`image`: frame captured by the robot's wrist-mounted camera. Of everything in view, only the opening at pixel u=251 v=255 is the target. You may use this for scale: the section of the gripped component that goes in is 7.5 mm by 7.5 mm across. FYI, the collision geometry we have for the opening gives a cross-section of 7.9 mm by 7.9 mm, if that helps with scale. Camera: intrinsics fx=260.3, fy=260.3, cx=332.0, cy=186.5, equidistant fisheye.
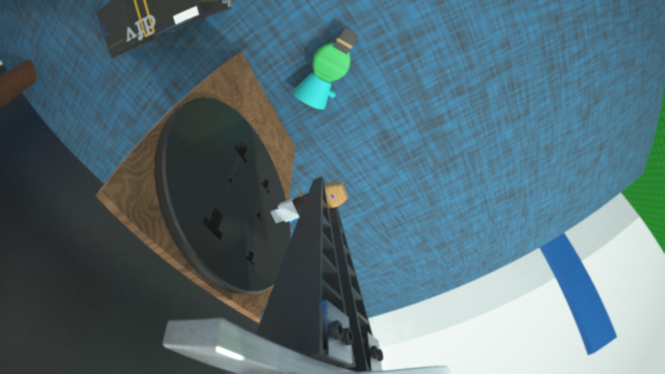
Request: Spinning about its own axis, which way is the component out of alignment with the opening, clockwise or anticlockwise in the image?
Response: It's out clockwise.

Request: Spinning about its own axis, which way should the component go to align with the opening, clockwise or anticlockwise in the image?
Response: It should go anticlockwise.

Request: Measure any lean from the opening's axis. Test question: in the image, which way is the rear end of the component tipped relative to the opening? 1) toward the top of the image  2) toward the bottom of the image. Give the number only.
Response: 1

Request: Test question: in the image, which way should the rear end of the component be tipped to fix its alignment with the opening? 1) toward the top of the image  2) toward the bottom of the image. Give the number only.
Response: 2

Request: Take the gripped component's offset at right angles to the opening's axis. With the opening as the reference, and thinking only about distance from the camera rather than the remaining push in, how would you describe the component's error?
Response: Further from the camera than the target

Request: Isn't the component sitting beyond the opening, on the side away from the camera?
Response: Yes

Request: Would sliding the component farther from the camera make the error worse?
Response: Yes

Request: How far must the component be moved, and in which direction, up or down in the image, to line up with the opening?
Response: 18.4 mm down

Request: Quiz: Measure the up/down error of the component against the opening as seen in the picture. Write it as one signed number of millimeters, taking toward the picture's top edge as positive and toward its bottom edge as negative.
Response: +18.4 mm
